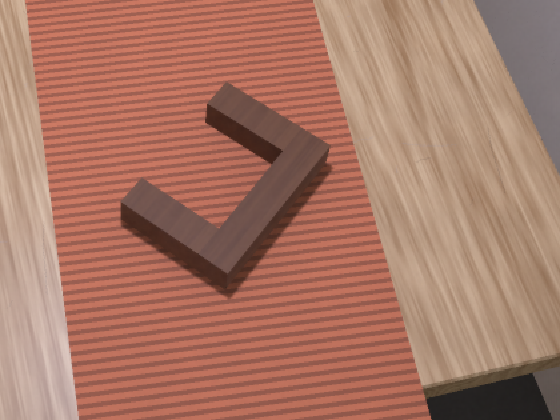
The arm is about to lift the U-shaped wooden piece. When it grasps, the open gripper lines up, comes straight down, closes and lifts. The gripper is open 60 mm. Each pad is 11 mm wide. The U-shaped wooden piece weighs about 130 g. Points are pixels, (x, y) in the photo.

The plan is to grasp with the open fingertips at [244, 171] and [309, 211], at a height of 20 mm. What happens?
It's held firmly, and lifts cleanly.
